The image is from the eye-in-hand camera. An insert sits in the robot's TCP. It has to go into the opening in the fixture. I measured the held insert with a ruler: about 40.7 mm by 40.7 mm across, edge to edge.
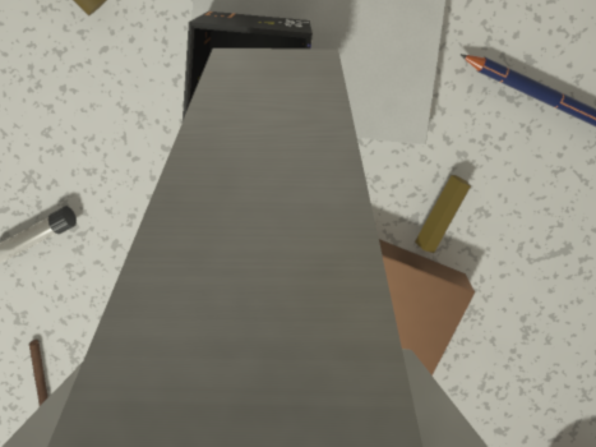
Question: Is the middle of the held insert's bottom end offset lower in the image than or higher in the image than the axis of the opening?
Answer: Lower
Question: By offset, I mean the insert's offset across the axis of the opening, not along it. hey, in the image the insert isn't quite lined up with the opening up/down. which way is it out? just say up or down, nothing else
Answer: down
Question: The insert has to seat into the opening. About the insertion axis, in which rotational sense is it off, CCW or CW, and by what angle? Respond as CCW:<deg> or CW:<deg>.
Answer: CCW:5
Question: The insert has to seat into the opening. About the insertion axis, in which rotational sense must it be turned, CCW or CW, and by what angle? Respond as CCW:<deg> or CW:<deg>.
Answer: CW:5
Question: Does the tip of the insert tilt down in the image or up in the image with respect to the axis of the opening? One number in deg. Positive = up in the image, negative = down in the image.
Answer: +10
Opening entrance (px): [245, 88]
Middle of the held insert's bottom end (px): [275, 106]
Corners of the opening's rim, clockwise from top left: [193, 28], [306, 38], [295, 146], [186, 136]
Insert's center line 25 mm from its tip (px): [273, 140]
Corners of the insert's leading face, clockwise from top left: [213, 48], [338, 49], [334, 160], [218, 159]
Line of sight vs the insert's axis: 24°
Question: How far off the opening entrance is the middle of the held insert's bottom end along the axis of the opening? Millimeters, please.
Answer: Unclear from nearly end-on: probably 14 to 37 mm. A look from the side would help.
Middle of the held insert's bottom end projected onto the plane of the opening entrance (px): [277, 92]
